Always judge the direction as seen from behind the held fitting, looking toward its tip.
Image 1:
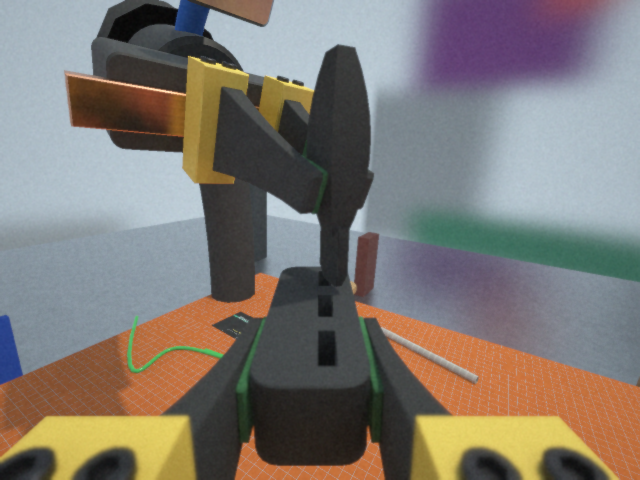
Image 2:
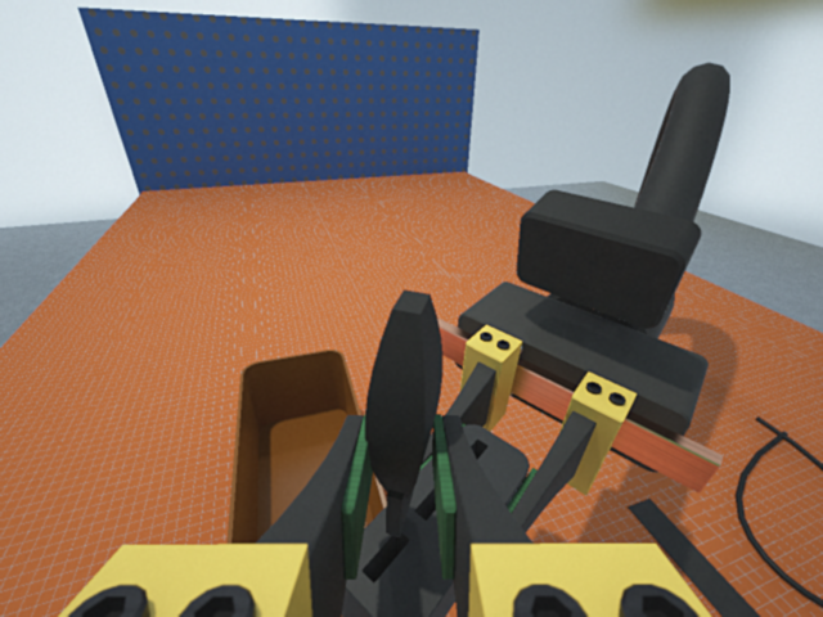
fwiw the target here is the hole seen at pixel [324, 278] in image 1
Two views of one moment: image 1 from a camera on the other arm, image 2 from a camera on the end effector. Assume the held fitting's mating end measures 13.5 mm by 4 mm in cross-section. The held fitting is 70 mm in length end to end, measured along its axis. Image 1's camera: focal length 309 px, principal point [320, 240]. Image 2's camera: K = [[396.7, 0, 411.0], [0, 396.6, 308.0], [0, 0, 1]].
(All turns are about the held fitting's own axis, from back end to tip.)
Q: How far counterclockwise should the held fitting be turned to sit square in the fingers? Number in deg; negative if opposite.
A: +15

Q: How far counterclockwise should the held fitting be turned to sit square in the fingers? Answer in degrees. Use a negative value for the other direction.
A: +15

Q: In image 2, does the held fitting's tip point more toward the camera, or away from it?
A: away
